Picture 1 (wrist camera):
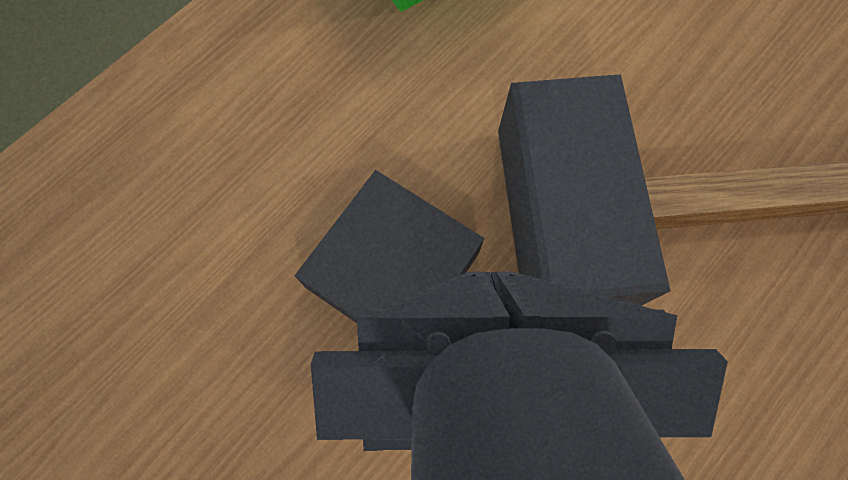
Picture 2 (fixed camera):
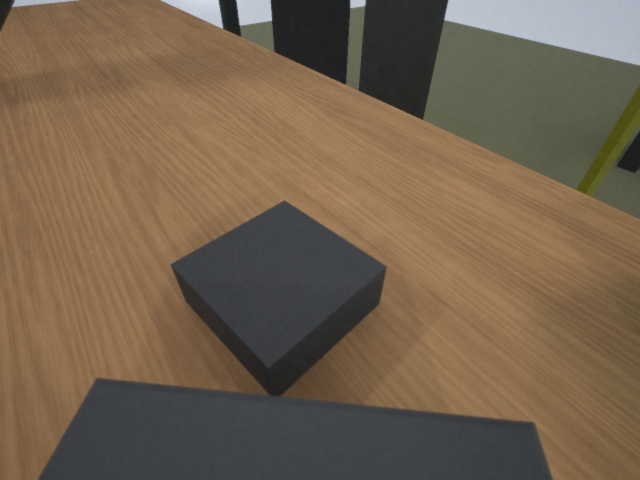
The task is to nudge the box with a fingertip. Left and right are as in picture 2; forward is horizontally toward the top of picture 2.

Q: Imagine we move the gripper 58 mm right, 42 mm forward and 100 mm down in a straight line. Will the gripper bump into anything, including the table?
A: Yes.
